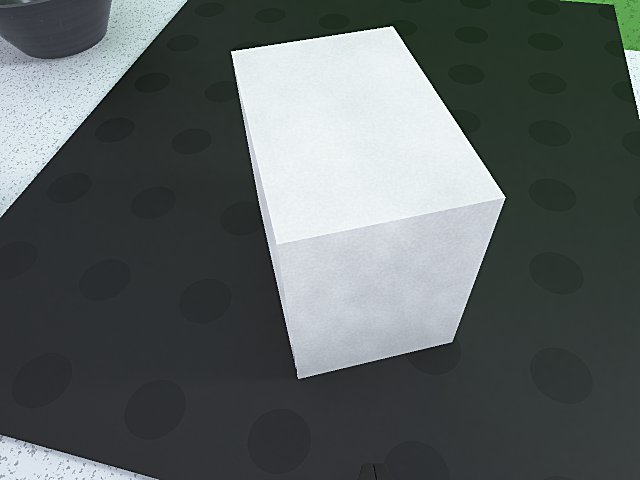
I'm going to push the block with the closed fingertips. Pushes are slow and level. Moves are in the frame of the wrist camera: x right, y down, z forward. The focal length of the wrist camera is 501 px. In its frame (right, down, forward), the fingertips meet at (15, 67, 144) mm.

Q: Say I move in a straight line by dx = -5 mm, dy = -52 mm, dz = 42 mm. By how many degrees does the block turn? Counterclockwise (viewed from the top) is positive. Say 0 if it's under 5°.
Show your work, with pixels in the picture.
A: The push goes from (373, 471) to (348, 280).
In the picture, it goes mostly up.
The center of mass is at (345, 202). Projected to the push's height, it's at (345, 245).
The push's line passes through the center of mass.
Pushing up, through the center of mass, slides it with almost no turn.
Answer: 0

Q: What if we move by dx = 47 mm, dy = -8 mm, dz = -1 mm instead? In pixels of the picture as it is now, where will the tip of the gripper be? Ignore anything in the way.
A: (537, 446)

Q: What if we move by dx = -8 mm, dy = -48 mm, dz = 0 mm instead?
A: (343, 304)

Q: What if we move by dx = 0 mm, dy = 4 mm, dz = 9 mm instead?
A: (371, 472)

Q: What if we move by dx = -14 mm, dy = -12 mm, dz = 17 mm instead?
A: (325, 409)

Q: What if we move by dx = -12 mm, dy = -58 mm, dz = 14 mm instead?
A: (329, 267)

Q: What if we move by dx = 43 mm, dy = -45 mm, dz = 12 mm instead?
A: (507, 309)
